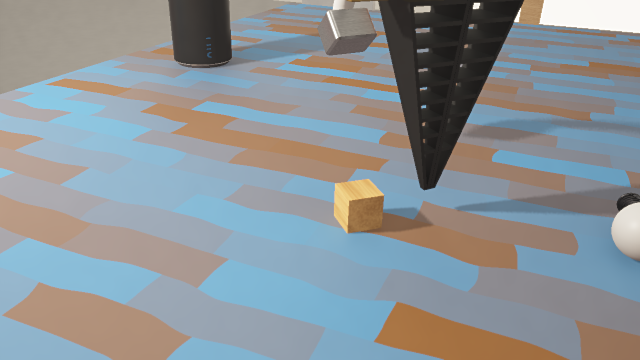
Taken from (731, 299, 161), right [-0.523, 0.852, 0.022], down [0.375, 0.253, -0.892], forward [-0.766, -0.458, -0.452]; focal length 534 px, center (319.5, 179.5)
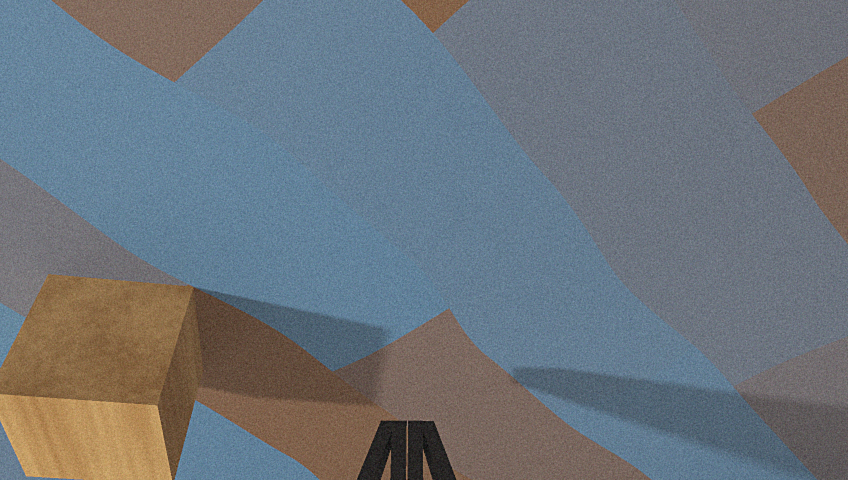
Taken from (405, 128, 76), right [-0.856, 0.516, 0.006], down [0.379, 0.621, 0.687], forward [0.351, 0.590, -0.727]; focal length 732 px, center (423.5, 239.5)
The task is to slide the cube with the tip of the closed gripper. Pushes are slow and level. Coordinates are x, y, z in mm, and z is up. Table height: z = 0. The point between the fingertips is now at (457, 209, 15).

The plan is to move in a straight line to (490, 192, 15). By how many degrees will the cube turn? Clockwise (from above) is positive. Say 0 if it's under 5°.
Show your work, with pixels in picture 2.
The push goes from (407, 428) to (161, 439).
In picture 2, it goes mostly left.
The center of mass is at (111, 380). Projected to the push's height, it's at (101, 406).
The push's line passes below the center of mass.
Pushing left, below the center of mass, turns it clockwise.
Answer: 23

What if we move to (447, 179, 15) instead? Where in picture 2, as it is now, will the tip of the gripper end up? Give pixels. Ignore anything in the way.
(347, 289)

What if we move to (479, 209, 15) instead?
(288, 468)

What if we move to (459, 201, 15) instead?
(364, 405)

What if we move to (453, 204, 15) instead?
(409, 405)
